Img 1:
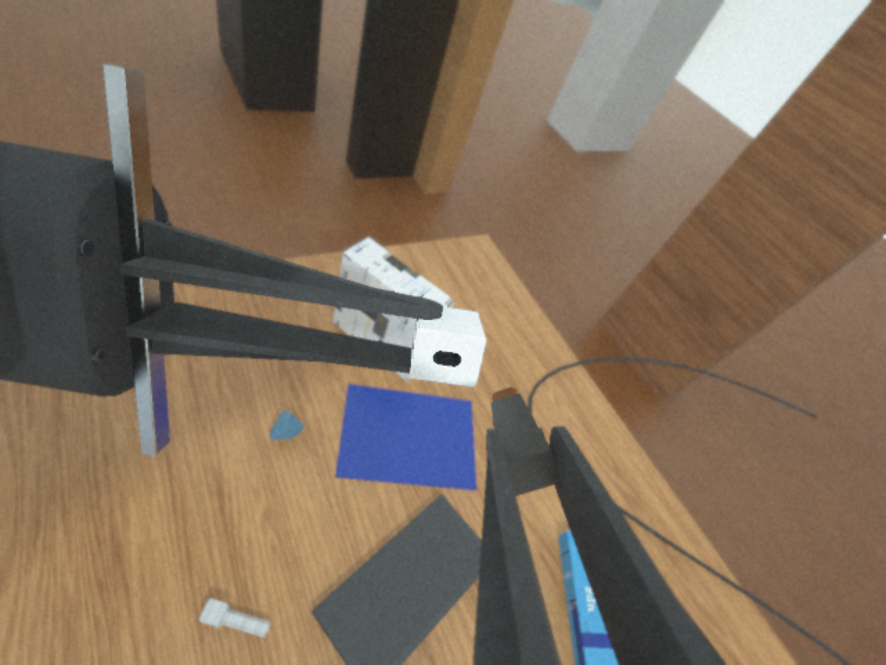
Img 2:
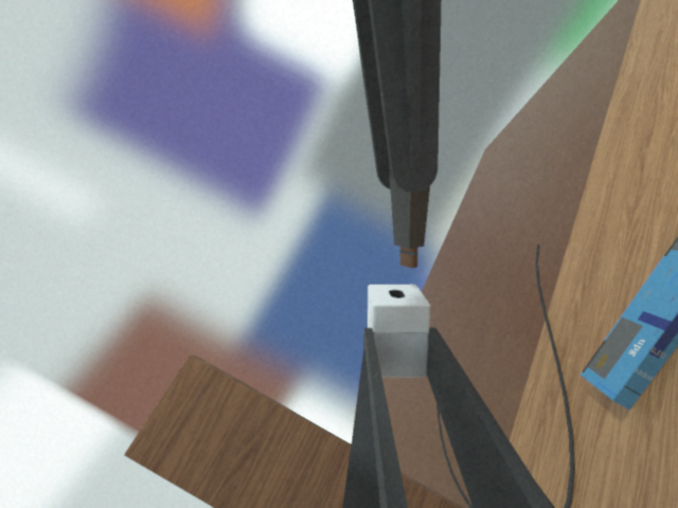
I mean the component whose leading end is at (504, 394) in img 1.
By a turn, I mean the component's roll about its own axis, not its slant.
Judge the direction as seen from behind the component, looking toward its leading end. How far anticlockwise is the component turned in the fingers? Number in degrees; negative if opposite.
+17.4
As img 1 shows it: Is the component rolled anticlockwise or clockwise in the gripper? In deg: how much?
anticlockwise, 17.4°
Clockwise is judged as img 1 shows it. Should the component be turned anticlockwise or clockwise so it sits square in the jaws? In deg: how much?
clockwise, 17.4°
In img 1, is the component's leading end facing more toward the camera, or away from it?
away
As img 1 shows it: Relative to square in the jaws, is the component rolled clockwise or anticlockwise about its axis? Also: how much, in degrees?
anticlockwise, 17.4°
